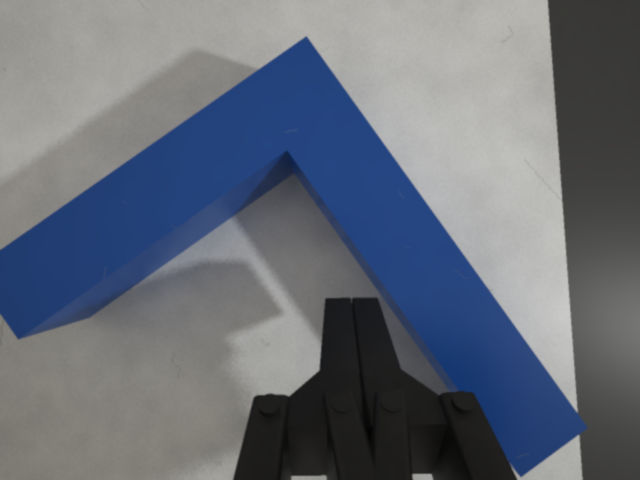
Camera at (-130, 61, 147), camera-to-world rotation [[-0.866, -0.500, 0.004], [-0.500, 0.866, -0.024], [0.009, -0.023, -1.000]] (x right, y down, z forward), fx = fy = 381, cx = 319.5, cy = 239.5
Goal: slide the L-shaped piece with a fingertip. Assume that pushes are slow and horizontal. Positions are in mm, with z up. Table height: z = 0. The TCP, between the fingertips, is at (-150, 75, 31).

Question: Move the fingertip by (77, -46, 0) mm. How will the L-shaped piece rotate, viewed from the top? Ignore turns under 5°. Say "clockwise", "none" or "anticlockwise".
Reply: none
